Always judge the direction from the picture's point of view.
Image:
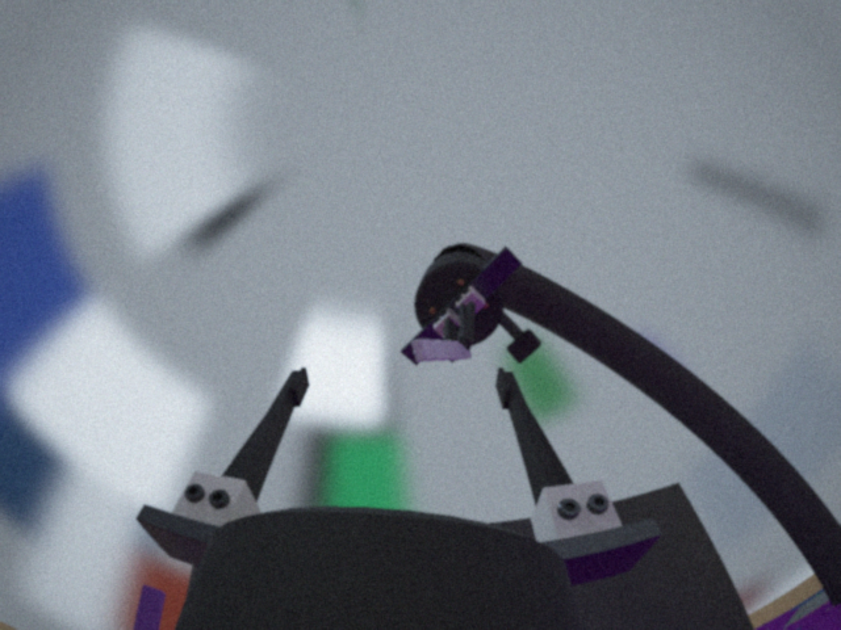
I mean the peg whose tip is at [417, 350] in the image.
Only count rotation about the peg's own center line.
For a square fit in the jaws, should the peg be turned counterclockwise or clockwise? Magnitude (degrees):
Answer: Counterclockwise, 21.8 deg
